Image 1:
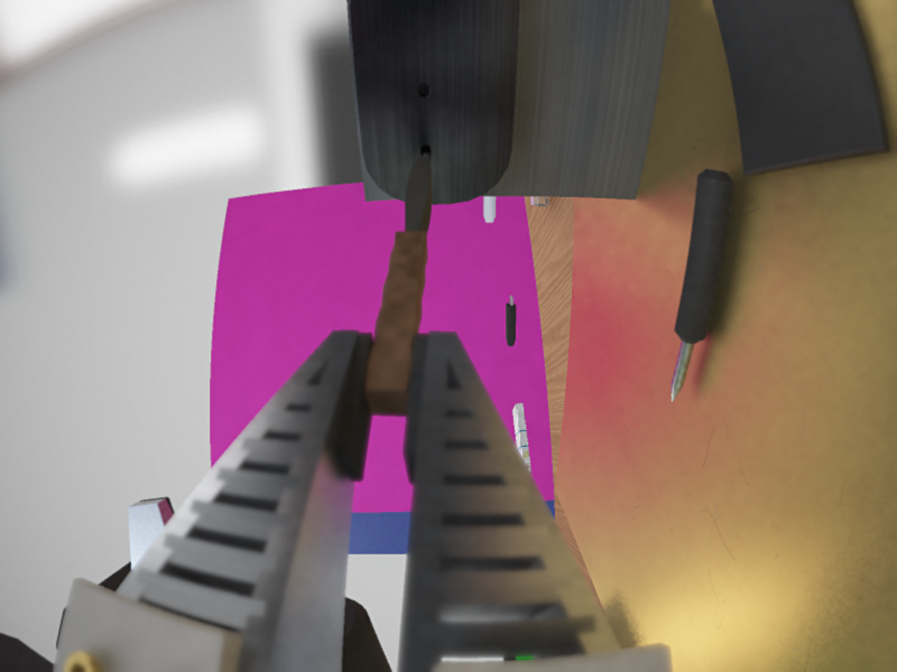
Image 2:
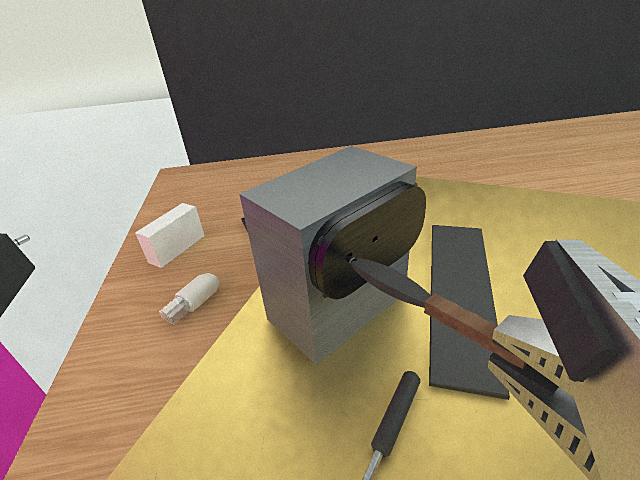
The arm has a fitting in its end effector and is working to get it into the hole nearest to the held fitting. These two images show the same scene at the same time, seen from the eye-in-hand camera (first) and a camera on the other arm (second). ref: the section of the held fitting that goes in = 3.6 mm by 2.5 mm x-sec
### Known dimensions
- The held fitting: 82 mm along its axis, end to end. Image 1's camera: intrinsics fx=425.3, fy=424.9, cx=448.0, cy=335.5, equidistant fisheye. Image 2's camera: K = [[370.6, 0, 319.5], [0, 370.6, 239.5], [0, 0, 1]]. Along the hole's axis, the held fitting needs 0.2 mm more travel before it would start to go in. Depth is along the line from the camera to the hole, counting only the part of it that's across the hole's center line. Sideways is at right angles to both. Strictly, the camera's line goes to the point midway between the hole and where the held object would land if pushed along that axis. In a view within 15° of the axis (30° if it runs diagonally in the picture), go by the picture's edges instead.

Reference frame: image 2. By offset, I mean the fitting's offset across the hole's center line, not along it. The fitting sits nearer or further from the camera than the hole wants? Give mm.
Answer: Nearer, 0.8 mm.
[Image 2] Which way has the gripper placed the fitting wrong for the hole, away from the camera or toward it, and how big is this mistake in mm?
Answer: Toward the camera, 0.8 mm.
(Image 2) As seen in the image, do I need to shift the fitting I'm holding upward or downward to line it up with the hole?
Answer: upward
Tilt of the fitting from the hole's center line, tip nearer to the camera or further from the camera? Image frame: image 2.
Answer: further
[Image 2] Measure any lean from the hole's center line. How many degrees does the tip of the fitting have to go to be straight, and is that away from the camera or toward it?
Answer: 5°, toward the camera
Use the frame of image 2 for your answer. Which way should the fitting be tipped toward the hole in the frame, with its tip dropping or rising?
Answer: rising
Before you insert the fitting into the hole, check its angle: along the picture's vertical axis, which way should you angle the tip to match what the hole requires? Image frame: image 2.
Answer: Up
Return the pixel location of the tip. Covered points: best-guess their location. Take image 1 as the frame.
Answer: x=427, y=156
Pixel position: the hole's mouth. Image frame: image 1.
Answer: x=425, y=151
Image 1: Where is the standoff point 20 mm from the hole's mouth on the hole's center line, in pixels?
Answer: x=427, y=177
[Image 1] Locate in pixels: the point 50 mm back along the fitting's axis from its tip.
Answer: x=409, y=258
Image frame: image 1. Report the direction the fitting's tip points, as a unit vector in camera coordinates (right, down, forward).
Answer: [0.02, -0.72, 0.69]
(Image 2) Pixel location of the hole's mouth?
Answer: x=349, y=255
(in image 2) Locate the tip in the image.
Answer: x=347, y=258
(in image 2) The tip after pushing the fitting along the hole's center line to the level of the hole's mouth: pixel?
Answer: x=347, y=257
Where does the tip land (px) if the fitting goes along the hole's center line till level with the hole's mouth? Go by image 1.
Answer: x=427, y=156
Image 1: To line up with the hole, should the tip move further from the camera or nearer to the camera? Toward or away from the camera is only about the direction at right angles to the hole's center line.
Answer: nearer
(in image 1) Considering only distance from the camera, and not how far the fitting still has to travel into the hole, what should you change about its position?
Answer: Move it closer to the camera
